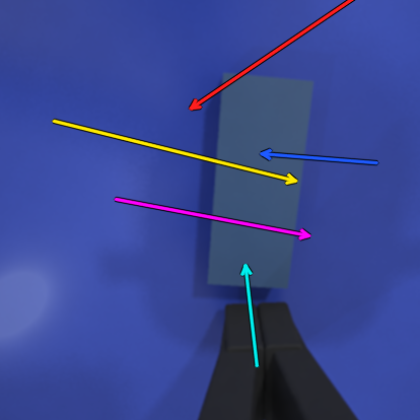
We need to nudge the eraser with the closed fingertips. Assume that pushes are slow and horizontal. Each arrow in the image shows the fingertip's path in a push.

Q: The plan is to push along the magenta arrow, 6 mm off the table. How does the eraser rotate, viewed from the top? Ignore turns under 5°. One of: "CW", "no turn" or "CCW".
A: CCW

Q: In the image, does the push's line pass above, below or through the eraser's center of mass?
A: Below it

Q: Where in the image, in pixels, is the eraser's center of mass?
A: [255, 183]

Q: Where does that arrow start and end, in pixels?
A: From [115, 199] to [308, 235]
